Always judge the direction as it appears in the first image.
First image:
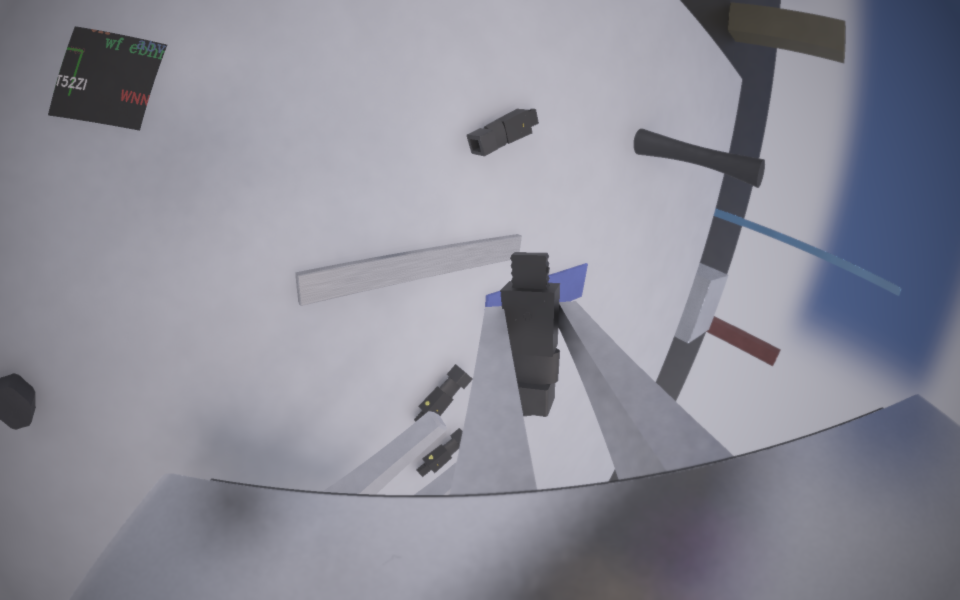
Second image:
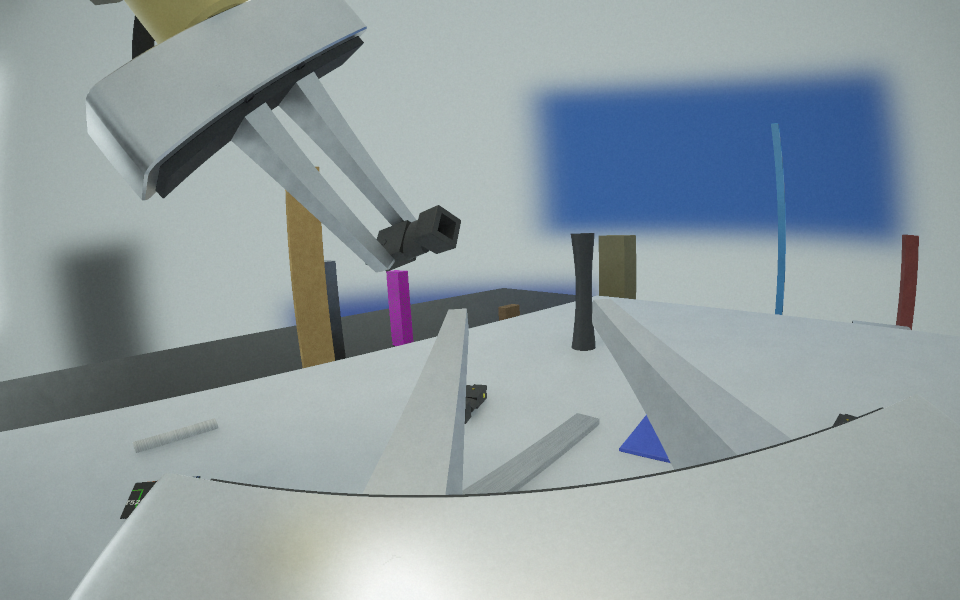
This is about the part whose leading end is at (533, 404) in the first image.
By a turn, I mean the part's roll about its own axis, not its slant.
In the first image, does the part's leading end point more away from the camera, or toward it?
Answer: away

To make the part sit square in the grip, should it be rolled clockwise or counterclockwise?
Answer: counterclockwise

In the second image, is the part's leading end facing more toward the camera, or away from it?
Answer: toward
